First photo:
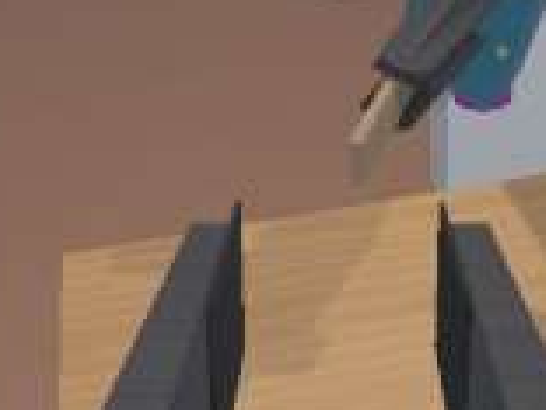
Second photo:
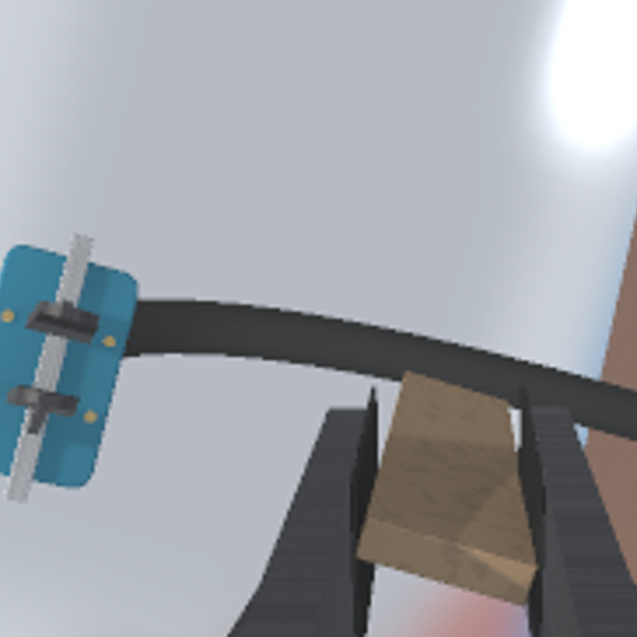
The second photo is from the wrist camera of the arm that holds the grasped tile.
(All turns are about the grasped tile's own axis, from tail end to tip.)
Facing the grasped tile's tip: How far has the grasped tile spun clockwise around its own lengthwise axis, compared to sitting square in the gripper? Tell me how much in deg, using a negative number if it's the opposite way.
-17.0
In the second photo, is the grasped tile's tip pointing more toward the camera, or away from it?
Away
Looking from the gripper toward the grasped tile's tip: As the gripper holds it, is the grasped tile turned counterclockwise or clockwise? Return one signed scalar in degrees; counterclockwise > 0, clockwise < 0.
-17.0
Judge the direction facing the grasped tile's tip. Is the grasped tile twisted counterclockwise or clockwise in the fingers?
Counterclockwise
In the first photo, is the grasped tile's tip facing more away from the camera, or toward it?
Toward
